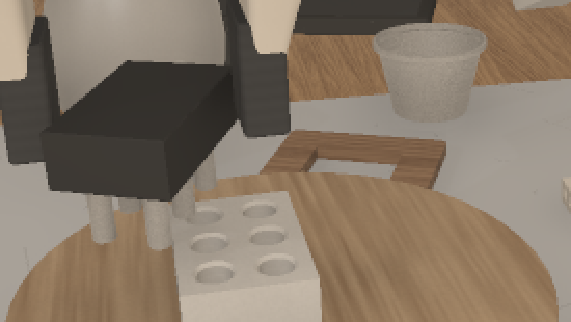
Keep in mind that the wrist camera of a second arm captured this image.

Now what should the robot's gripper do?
Twist the grasped object 27 deg counterclockwise, as seen from its top. Shift the grasped object 15.8 mm right and 4.8 mm to the near side. Then push it straight in.
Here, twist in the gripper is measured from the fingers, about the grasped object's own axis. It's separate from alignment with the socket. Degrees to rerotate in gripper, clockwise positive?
-27°
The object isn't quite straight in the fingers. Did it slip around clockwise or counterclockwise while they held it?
It slipped around clockwise, 27 degrees.
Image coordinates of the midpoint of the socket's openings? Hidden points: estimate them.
[238, 238]
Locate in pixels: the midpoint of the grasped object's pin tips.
[157, 210]
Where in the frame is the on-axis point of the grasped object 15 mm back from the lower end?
[148, 144]
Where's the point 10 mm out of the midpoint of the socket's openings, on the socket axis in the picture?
[234, 194]
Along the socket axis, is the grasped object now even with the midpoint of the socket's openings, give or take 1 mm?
No
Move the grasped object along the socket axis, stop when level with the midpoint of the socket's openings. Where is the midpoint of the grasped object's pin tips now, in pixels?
[160, 235]
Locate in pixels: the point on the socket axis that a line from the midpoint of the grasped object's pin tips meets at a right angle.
[236, 213]
